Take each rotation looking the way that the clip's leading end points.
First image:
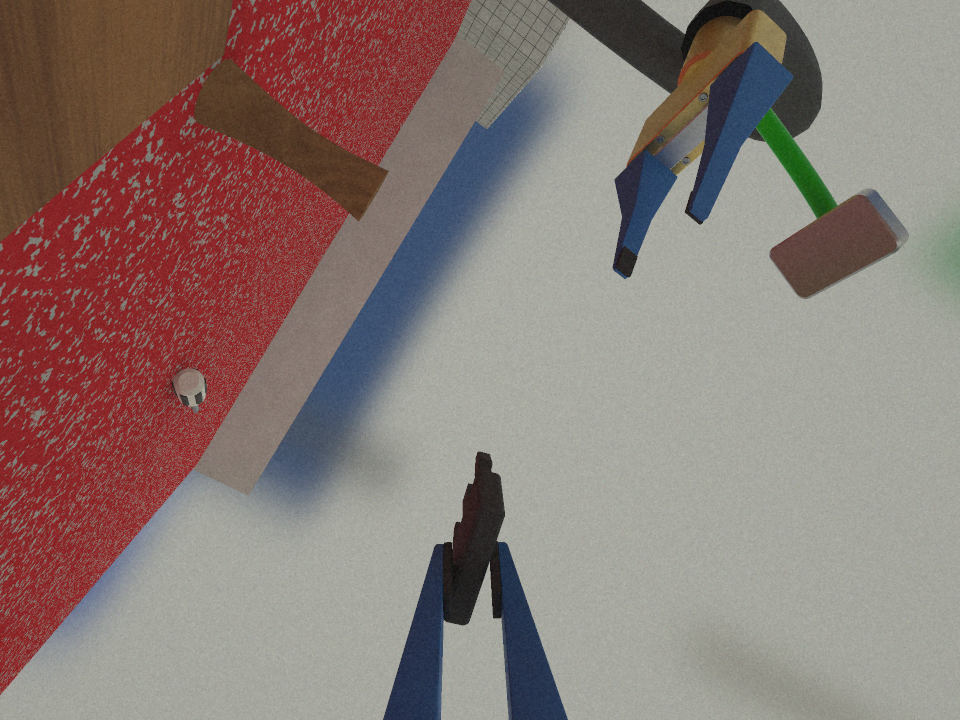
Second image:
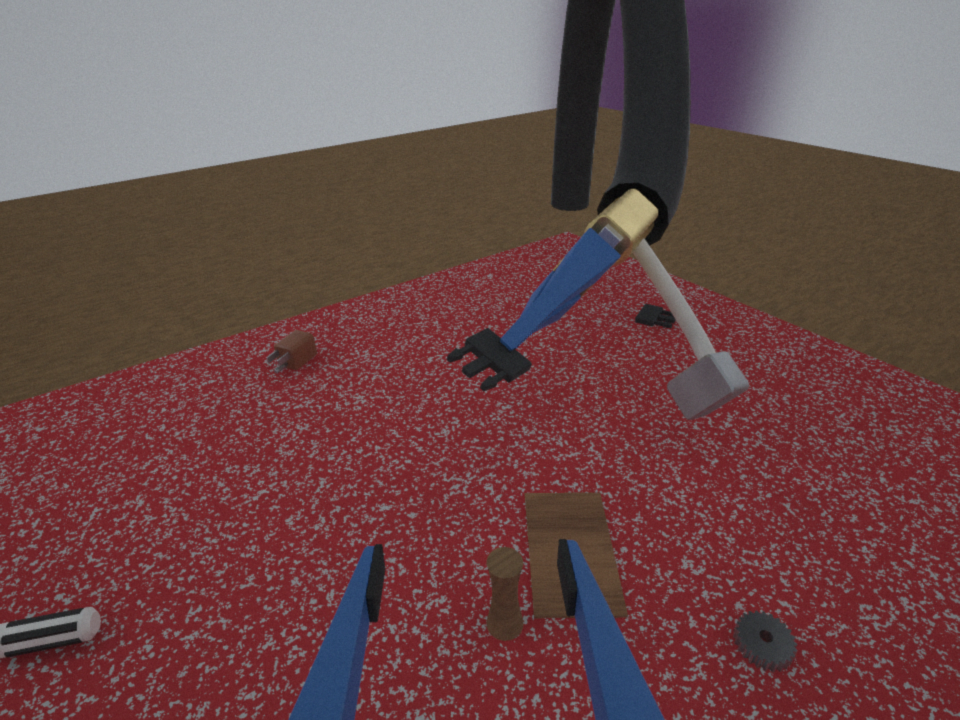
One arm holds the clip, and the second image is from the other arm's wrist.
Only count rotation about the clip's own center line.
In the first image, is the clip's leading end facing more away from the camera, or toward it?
away
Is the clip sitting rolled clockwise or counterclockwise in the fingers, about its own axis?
clockwise
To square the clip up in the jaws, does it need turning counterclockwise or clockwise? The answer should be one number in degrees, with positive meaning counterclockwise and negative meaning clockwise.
17
